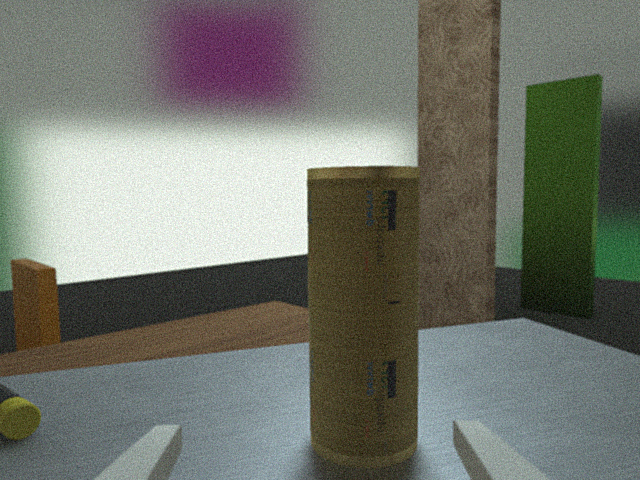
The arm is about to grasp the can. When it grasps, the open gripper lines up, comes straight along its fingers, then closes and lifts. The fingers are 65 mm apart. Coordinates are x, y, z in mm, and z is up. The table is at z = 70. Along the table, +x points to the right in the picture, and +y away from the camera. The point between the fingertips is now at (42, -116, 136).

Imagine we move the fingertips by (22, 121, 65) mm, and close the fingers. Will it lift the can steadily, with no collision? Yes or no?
Yes

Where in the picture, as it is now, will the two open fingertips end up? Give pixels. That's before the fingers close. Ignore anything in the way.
(295, 175) and (435, 173)

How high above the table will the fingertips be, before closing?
131 mm

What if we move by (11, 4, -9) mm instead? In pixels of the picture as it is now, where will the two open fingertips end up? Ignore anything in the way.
(229, 461) and (490, 457)

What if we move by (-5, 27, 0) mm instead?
(190, 392) and (413, 388)

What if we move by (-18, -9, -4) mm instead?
(89, 473) and (380, 468)

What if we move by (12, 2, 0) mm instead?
(235, 431) and (502, 427)
